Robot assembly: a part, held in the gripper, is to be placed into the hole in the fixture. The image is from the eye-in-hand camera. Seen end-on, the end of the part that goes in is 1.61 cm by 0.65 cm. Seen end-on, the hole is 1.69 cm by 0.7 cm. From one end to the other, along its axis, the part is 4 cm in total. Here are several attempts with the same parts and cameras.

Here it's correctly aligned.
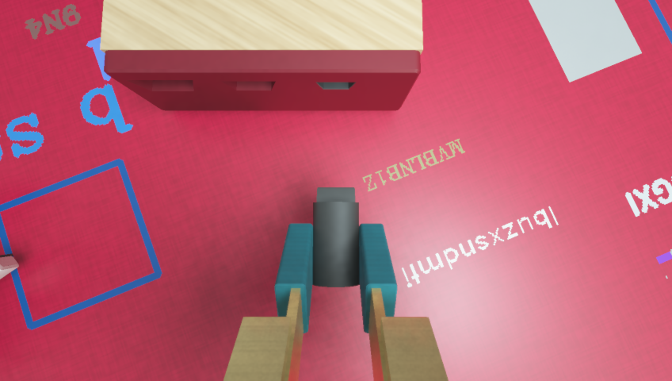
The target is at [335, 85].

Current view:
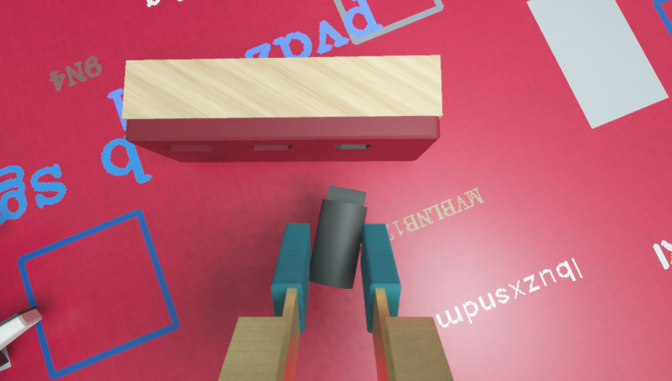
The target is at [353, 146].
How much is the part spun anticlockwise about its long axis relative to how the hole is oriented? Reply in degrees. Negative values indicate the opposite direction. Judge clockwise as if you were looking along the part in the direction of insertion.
-2
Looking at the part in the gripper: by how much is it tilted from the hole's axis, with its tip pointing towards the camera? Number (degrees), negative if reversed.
0
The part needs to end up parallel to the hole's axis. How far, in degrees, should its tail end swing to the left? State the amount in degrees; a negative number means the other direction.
-11
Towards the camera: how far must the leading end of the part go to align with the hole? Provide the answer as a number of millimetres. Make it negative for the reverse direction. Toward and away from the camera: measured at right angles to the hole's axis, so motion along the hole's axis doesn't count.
-1.7

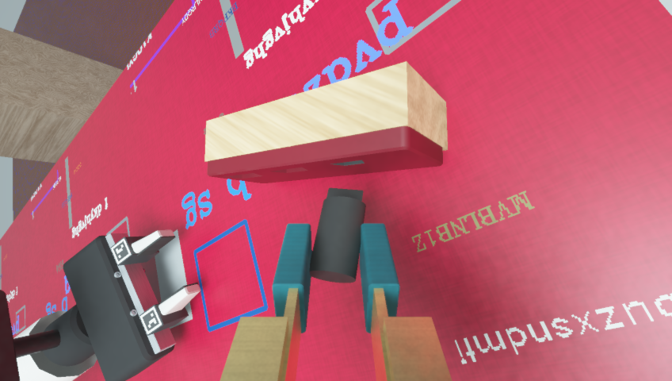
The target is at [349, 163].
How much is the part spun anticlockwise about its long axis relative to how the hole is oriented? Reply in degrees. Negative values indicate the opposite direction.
-26
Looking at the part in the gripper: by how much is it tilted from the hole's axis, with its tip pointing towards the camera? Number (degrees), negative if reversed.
-27
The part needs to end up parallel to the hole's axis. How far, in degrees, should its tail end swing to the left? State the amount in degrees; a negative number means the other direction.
-9

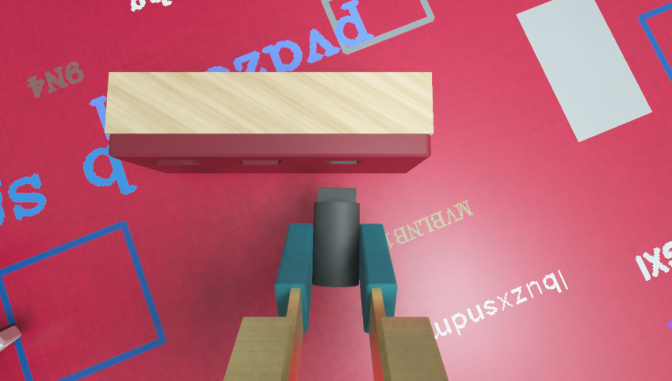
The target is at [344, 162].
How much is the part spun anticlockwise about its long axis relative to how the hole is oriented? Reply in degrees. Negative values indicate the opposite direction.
0
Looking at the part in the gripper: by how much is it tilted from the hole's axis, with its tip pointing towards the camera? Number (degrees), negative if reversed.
0
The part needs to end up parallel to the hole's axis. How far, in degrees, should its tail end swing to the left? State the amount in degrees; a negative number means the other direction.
-1

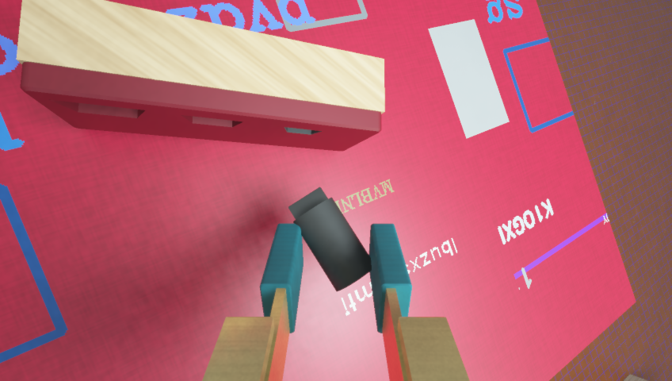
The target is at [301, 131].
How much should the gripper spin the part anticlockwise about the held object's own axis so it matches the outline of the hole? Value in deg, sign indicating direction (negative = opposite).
-21
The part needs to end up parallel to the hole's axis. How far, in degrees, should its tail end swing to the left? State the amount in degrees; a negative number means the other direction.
33
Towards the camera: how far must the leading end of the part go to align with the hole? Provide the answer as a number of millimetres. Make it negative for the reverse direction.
-5.5

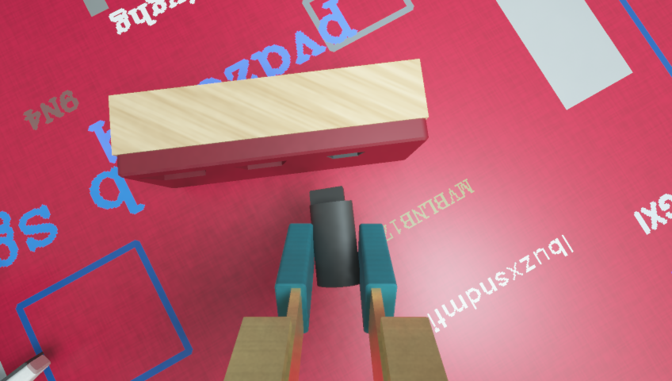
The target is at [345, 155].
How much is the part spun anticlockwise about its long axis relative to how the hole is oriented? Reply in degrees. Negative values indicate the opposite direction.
27
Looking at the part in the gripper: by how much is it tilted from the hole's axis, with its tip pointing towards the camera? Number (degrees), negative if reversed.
0
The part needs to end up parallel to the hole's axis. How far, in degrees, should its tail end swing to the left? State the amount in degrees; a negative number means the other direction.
-1

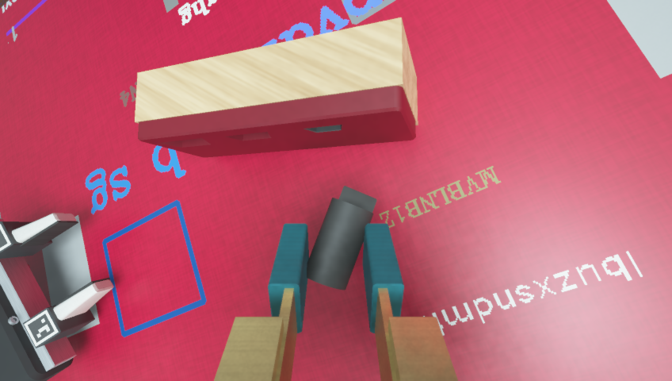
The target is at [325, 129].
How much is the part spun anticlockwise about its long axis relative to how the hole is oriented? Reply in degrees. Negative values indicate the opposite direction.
-38
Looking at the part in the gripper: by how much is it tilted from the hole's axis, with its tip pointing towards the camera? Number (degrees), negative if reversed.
1
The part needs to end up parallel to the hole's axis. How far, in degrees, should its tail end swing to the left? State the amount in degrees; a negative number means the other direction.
-21
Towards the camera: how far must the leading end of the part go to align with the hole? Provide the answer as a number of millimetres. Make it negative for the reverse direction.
2.2

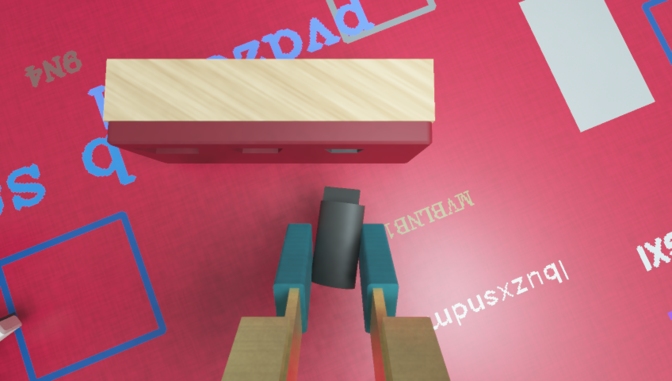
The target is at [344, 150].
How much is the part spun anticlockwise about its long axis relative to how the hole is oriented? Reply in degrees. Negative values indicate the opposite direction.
19
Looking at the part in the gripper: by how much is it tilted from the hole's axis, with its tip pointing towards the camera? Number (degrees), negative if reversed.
0
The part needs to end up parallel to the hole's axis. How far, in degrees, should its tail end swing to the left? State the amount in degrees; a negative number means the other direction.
-8
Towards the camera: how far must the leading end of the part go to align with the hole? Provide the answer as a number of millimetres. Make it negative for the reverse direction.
-0.1
